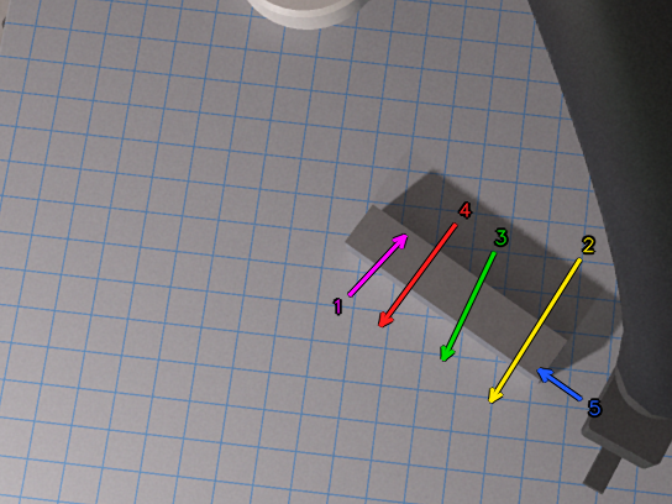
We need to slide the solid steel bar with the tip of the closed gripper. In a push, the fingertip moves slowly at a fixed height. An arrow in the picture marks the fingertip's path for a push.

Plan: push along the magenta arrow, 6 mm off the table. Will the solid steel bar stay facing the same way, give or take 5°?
No
